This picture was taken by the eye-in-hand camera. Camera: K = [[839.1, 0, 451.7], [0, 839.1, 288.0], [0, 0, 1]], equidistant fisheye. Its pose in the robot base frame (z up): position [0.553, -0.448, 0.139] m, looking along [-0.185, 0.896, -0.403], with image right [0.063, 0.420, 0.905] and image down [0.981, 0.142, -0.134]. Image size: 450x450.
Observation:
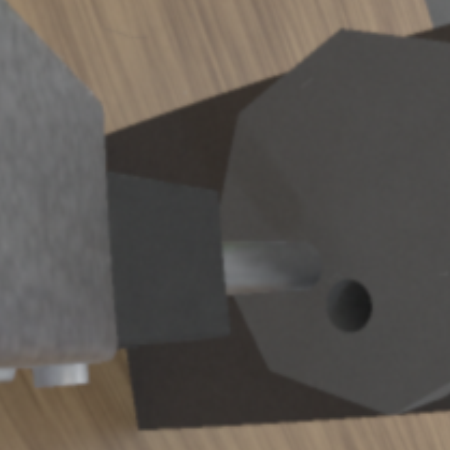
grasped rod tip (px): [302, 266]
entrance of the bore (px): [348, 306]
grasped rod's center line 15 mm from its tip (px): [241, 267]
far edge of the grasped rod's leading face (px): [284, 267]
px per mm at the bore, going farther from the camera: 5.3
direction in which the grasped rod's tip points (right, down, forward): [0.45, -0.04, 0.89]
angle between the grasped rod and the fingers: 2 degrees
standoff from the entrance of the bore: 6 mm
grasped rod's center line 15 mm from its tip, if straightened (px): [245, 267]
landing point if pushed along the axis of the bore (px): [321, 265]
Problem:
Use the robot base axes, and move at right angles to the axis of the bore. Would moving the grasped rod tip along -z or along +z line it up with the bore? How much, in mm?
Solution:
+z, 4 mm
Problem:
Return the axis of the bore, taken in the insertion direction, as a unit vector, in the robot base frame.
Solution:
[-0.18, 0.98, 0.00]
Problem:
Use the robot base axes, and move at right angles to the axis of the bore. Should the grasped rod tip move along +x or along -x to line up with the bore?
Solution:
+x
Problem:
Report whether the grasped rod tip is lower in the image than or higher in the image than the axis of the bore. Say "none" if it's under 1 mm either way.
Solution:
higher
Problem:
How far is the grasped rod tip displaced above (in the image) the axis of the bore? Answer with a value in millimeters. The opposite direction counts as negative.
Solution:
7
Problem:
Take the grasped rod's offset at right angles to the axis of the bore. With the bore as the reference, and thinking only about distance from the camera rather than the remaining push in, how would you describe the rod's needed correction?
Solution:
Closer to the camera
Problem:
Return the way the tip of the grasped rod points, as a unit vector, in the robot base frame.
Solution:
[-0.17, 0.98, 0.05]
